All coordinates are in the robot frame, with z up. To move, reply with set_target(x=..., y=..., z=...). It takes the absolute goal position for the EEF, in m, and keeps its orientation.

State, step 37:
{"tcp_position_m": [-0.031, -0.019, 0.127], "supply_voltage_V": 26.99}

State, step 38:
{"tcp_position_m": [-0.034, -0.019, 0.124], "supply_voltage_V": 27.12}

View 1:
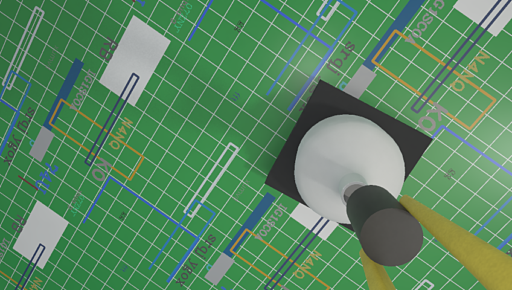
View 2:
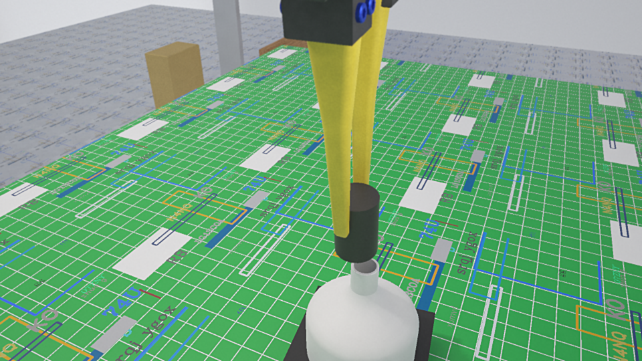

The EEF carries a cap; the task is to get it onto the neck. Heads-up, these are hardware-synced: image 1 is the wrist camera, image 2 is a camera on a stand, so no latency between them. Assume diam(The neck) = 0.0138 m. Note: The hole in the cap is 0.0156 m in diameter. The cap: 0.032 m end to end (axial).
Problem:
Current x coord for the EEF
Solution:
-0.034
